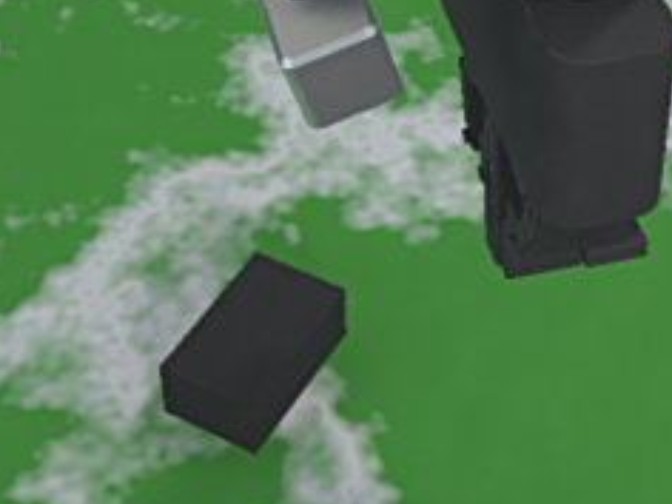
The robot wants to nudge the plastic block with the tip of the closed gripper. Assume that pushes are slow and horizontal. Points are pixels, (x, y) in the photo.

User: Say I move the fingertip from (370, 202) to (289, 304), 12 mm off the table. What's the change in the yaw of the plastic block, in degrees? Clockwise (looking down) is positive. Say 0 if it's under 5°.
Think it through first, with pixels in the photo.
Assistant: In the photo, it goes mostly down.
The center of mass is at (255, 349).
The push's line passes through the center of mass.
Pushing down, through the center of mass, slides it with almost no turn.
Answer: 0
